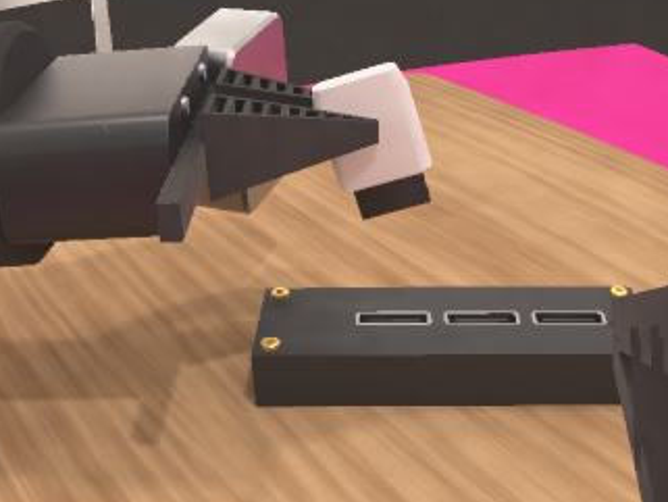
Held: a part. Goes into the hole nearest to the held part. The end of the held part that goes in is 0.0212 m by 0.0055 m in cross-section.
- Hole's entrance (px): (393, 318)
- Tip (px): (396, 207)
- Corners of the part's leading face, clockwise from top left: (362, 213), (430, 194), (431, 202), (362, 220)
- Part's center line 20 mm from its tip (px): (377, 148)
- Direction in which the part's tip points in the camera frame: [0.32, 0.79, 0.53]
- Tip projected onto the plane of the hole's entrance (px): (397, 319)
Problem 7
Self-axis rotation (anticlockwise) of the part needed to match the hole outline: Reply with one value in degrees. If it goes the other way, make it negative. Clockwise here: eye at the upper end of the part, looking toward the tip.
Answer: -1.5
